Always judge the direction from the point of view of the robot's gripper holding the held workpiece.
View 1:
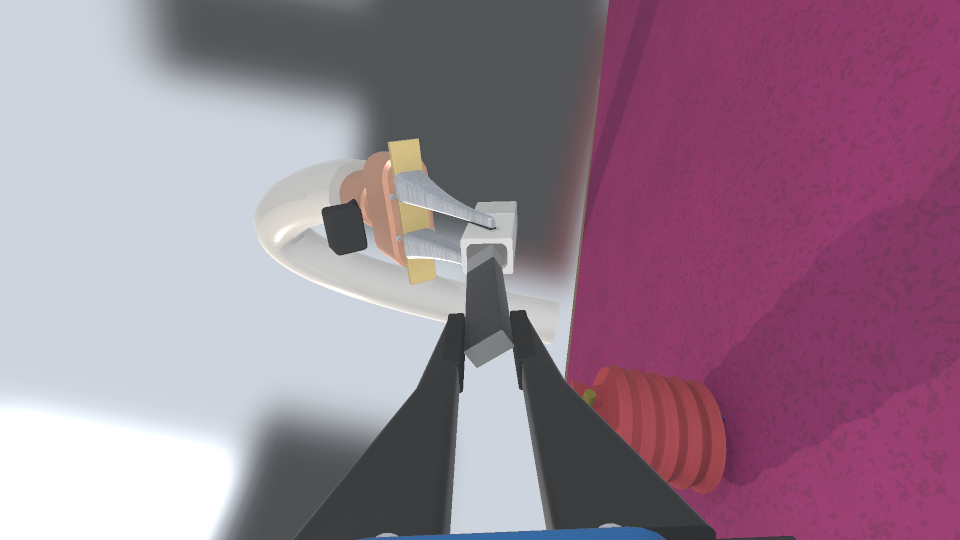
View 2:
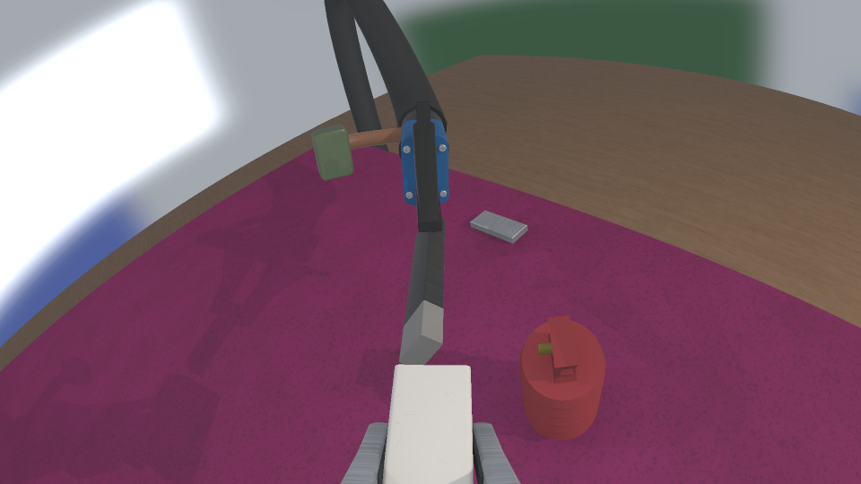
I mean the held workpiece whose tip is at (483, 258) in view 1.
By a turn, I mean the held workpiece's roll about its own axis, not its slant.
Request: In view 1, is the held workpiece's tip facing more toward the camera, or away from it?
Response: away
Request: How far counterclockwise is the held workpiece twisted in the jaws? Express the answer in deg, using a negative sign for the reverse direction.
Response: +31
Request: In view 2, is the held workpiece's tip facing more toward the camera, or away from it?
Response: toward
